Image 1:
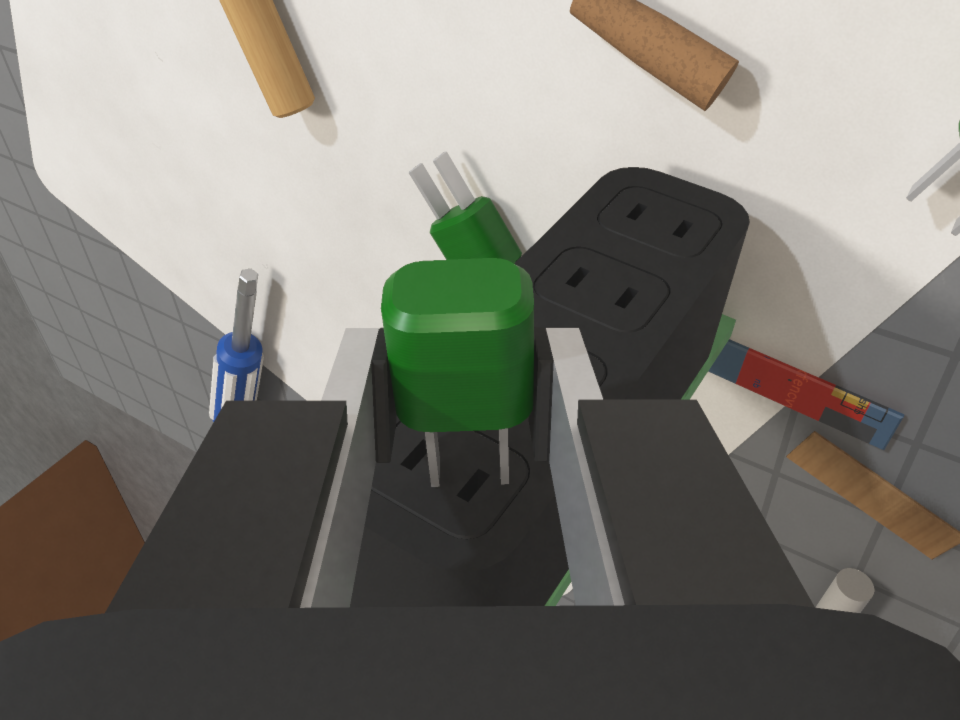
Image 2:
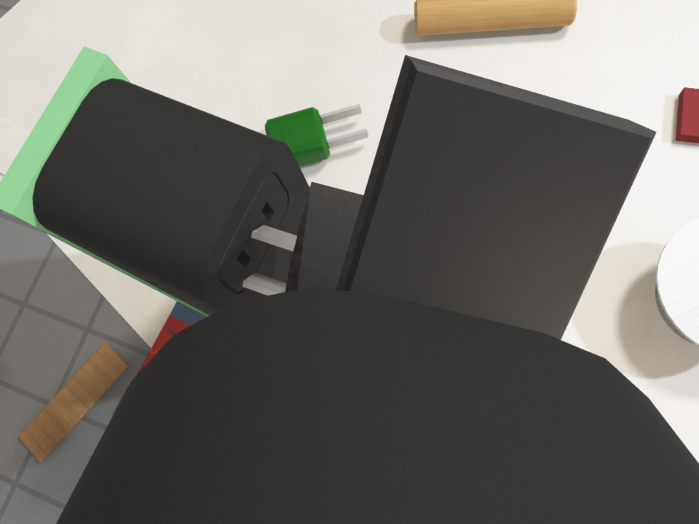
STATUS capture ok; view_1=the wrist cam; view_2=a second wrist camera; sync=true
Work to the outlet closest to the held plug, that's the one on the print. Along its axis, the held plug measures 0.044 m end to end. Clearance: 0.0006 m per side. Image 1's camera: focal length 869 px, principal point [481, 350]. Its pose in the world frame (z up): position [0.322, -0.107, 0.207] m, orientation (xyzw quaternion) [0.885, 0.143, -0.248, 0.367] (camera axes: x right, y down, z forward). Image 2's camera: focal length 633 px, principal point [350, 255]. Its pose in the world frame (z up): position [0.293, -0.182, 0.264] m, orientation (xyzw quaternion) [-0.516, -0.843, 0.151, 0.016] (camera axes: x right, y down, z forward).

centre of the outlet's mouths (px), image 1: [445, 469]
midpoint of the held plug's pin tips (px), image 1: [470, 473]
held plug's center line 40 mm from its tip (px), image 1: [458, 305]
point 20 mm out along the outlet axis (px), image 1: [444, 397]
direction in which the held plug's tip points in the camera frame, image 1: [0.04, 0.74, 0.67]
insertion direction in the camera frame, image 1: [-0.03, 0.71, 0.70]
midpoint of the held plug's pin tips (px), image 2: [251, 255]
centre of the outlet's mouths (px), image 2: [256, 234]
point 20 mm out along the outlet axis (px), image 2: [331, 267]
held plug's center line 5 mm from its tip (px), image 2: [270, 261]
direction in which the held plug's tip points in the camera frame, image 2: [-0.93, -0.30, 0.21]
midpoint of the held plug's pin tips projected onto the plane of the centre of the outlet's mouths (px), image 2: [249, 254]
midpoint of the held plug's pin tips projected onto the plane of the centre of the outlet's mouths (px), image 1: [470, 475]
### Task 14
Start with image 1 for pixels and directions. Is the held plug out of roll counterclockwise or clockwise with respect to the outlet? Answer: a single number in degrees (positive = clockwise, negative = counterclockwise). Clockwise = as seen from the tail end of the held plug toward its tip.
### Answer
-34
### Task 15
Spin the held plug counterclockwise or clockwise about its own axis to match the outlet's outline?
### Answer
clockwise
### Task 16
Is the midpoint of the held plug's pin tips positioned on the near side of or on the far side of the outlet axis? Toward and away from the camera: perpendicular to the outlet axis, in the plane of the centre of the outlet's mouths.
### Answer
near side
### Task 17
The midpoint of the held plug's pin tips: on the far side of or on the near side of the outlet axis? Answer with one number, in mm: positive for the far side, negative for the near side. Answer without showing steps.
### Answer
-1
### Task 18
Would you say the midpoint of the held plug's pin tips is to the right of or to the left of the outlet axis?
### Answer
right
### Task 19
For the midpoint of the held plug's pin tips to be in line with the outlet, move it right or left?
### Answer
left
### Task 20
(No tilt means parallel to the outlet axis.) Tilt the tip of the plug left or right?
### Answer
Left
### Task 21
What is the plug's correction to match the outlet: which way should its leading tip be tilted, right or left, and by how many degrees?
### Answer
Left, 4 degrees
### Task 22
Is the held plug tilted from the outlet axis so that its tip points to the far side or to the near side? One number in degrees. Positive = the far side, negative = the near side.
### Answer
-3
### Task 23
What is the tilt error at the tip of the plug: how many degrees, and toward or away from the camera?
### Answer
3° toward the camera
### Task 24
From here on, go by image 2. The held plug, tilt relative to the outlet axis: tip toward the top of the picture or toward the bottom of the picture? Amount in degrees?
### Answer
down, 5°
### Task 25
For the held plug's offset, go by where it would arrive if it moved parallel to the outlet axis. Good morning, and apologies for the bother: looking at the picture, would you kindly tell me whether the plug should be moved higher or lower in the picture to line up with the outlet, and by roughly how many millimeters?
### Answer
Higher, by 5 mm
